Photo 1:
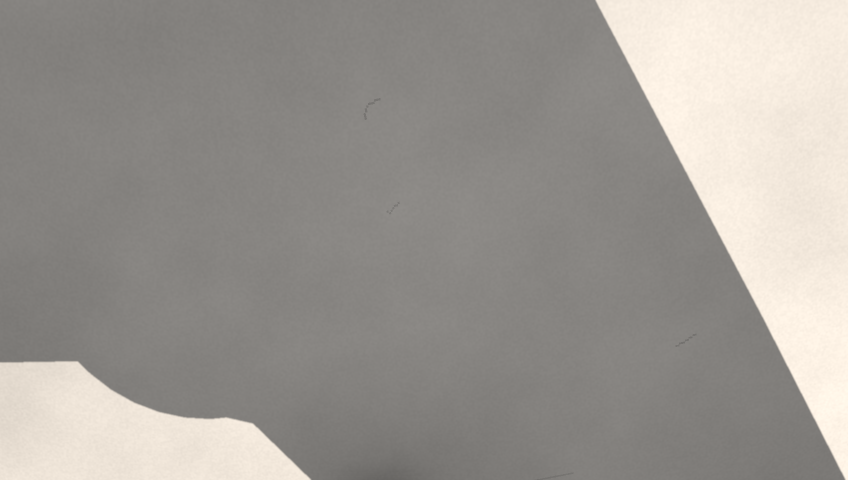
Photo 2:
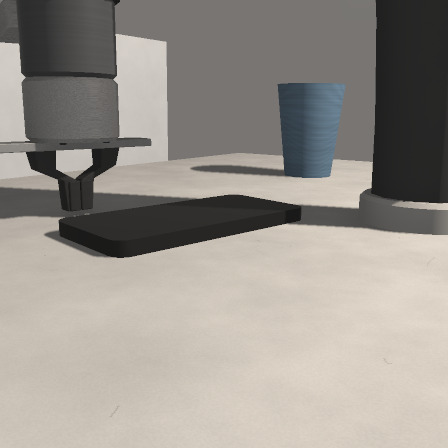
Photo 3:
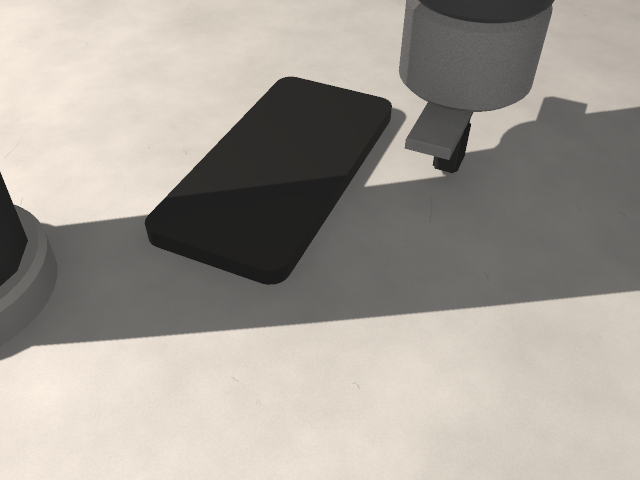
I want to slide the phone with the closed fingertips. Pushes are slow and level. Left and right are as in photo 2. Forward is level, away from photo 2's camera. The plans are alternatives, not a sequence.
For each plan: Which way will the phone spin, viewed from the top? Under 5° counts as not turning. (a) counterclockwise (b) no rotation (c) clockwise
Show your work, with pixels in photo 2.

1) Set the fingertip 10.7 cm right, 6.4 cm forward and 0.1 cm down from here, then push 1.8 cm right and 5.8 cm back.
Center of mass: (189, 219)
Path: (217, 196) to (240, 209)
Looking along the push, its line passes 4.8 cm left of the center of mass.
Pushing on the left turns it clockwise.
Answer: c

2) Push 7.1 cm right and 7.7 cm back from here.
Center of mass: (189, 219)
Path: (77, 208) to (157, 233)
Looking along the push, its line passes 4.1 cm right of the center of mass.
Pushing on the right turns it counterclockwise.
Answer: a

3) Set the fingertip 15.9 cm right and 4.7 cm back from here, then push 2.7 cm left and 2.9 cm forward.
Center of mass: (189, 219)
Path: (293, 224) to (251, 215)
Looking along the push, its line passes 4.4 cm right of the center of mass.
Pushing on the right turns it counterclockwise.
Answer: a
